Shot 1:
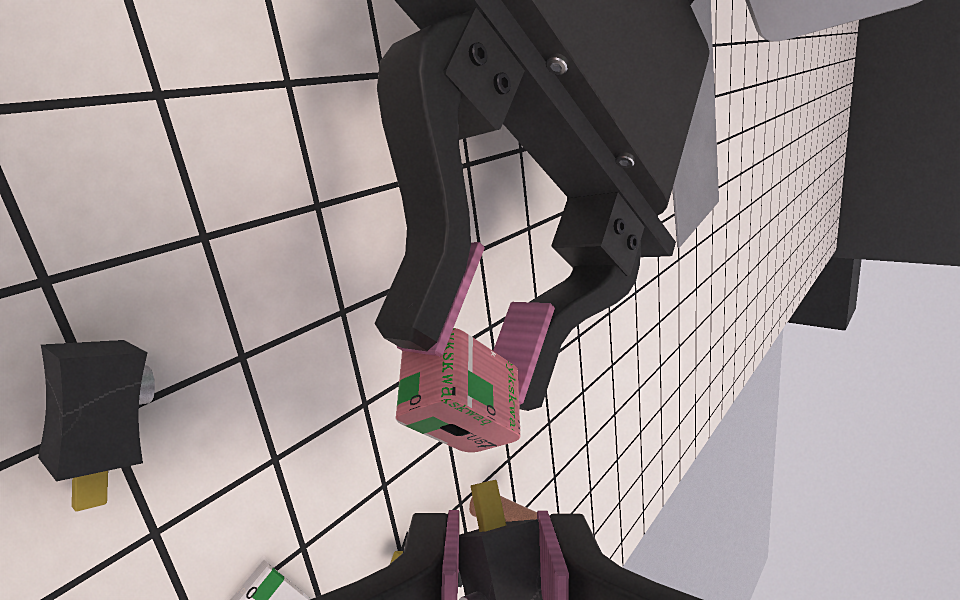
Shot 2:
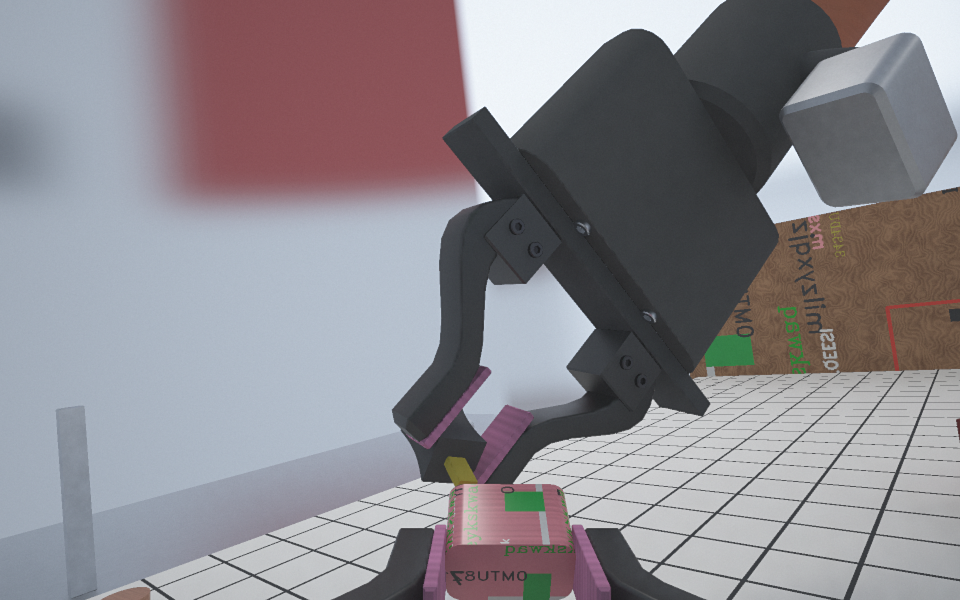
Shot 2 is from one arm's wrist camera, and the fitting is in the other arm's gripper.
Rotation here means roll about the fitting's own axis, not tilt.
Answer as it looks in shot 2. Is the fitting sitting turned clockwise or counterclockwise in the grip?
Counterclockwise
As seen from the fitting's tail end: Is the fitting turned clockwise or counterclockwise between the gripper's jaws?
Clockwise
